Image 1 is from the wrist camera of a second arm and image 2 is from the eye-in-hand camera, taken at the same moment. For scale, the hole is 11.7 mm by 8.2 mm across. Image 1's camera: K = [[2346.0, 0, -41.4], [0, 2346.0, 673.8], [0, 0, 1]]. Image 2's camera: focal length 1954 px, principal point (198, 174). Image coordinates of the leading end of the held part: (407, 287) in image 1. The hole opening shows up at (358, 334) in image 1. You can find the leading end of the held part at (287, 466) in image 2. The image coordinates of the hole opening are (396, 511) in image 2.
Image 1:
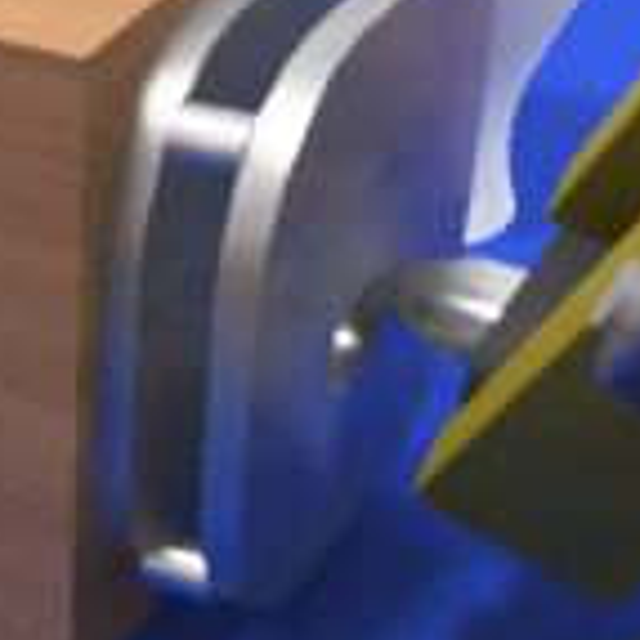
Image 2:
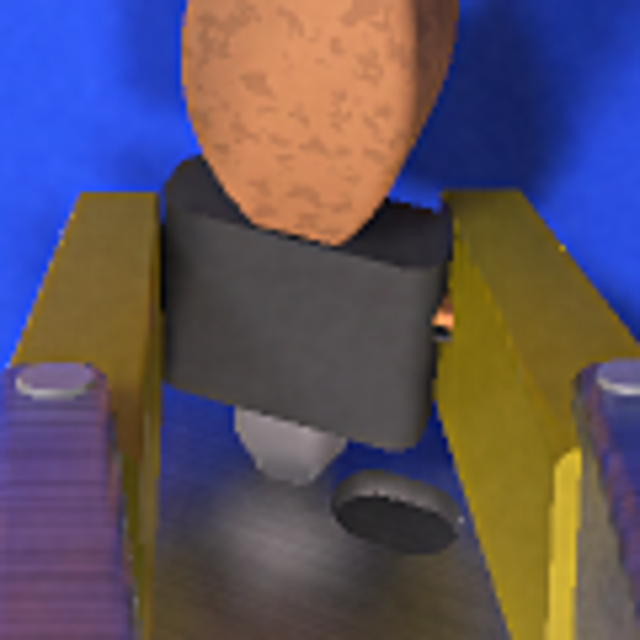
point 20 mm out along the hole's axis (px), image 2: (411, 352)
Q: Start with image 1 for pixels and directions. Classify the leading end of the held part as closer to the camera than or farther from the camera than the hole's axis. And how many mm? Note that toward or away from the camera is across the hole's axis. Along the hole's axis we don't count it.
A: farther, 9.5 mm
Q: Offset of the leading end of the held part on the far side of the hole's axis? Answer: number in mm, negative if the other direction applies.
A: 9.5
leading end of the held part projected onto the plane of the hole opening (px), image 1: (404, 286)
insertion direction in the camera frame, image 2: [0.01, 0.76, 0.65]
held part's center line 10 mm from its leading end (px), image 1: (517, 324)
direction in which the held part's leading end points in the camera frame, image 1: [-0.87, -0.36, 0.34]
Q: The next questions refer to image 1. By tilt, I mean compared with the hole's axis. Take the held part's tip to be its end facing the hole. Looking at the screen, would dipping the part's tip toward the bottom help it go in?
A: Yes
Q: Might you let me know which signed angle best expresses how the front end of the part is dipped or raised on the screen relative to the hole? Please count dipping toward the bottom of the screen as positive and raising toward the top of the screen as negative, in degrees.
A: -3.8°
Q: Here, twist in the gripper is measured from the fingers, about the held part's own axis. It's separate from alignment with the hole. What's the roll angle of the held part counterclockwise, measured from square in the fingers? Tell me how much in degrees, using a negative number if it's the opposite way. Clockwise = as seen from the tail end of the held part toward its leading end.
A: -21.2
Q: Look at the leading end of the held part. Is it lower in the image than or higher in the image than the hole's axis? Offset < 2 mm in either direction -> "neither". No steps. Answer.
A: higher
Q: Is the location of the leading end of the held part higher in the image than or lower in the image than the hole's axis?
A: higher
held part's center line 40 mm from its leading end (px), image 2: (316, 99)
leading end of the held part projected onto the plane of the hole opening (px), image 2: (287, 468)
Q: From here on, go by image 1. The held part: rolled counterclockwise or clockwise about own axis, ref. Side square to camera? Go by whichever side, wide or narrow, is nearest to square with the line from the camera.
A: counterclockwise
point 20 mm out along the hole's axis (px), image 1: (594, 396)
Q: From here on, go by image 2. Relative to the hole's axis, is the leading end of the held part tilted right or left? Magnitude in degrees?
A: left, 1.4 deg
